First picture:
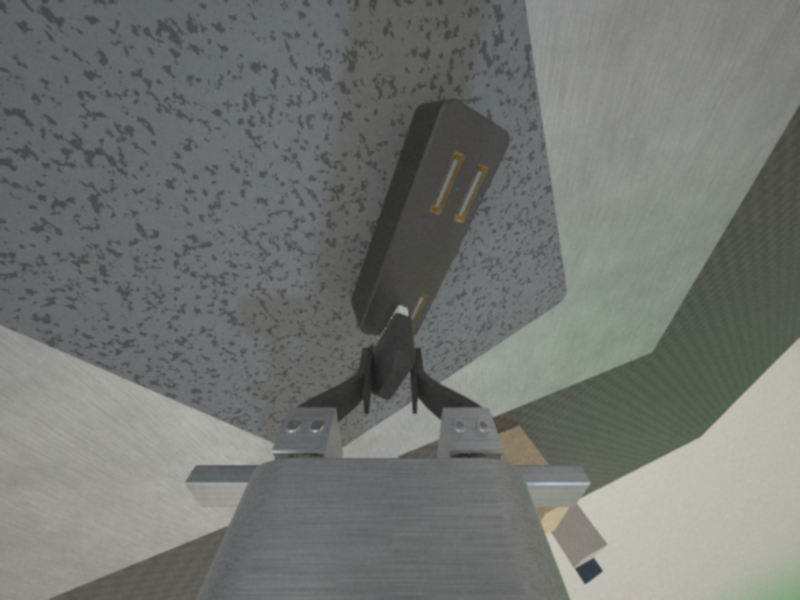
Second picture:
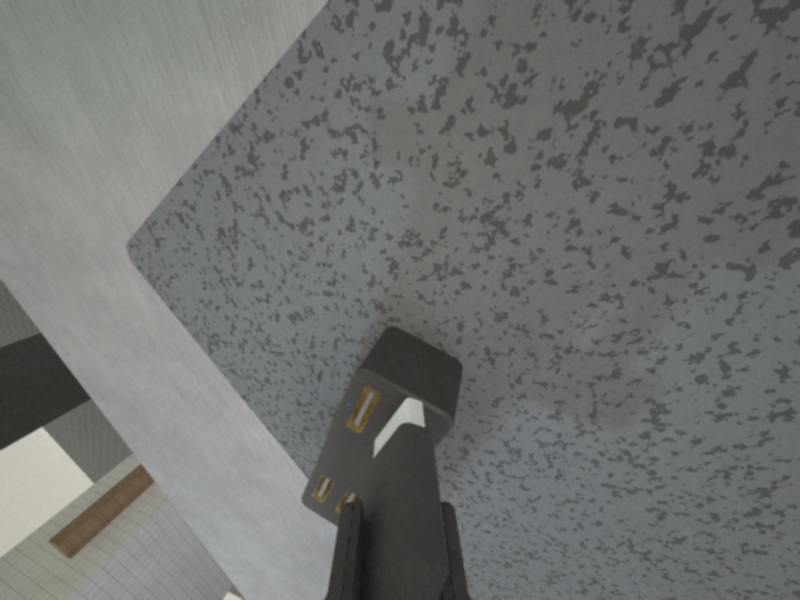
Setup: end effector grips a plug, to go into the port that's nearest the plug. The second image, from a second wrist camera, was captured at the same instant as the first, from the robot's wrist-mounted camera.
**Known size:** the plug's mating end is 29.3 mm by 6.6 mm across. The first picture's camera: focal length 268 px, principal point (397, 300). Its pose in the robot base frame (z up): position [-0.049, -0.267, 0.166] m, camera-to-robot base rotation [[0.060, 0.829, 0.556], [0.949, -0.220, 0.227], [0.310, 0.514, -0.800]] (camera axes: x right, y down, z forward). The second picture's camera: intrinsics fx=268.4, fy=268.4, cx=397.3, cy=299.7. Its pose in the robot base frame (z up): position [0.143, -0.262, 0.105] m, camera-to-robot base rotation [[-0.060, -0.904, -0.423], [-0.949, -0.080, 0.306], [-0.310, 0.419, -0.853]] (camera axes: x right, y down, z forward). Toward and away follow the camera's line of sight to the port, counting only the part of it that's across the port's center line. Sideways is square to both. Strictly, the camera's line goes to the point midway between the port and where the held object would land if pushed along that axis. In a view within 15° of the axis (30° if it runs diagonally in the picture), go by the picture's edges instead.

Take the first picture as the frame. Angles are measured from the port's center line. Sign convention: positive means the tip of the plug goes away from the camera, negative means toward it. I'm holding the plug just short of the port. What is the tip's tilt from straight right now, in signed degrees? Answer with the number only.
11

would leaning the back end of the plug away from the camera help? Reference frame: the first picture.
yes

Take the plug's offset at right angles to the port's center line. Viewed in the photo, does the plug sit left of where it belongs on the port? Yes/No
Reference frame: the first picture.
Yes

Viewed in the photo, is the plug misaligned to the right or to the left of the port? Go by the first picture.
Left

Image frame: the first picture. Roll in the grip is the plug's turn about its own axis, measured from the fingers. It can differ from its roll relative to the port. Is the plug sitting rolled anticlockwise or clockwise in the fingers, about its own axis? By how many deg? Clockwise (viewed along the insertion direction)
27° clockwise

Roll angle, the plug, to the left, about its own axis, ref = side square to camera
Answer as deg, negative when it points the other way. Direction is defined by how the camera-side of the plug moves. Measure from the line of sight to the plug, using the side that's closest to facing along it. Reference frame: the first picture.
-25

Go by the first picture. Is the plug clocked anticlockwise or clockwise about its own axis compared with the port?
Clockwise

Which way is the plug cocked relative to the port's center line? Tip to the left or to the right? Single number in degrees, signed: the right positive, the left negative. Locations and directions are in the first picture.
15

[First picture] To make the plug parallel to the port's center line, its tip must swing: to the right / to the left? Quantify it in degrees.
15° left

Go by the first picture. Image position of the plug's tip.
(393, 324)

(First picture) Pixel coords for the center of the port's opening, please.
(415, 313)

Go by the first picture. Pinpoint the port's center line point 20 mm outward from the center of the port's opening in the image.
(427, 332)

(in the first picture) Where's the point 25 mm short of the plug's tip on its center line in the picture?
(392, 350)

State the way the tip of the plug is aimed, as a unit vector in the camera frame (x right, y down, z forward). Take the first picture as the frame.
[0.00, -0.49, 0.87]

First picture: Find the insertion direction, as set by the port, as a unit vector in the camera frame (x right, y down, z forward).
[-0.31, -0.51, 0.80]

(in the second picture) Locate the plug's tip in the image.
(397, 422)

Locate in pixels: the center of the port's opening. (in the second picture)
(362, 411)

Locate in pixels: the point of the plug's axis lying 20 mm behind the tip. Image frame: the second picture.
(397, 478)

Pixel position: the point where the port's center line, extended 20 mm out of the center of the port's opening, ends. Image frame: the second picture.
(338, 455)

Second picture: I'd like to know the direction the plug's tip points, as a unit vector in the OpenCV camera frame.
[0.00, -0.49, 0.87]

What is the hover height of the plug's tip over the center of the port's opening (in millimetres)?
3.2

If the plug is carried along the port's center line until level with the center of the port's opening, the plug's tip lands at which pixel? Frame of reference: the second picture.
(399, 416)

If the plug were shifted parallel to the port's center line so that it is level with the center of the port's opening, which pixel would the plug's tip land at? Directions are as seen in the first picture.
(391, 321)

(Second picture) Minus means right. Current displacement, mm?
-14.4 mm

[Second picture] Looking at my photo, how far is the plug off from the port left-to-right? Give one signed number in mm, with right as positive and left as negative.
+14.4 mm
